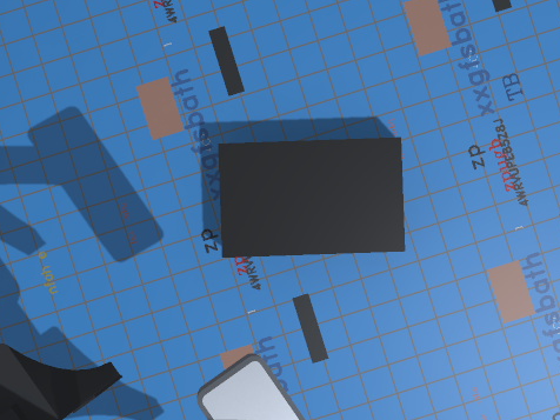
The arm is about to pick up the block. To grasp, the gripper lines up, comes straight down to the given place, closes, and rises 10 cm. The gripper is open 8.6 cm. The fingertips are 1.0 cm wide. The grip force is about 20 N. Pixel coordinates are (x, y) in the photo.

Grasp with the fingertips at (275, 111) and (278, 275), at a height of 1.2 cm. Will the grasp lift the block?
Yes
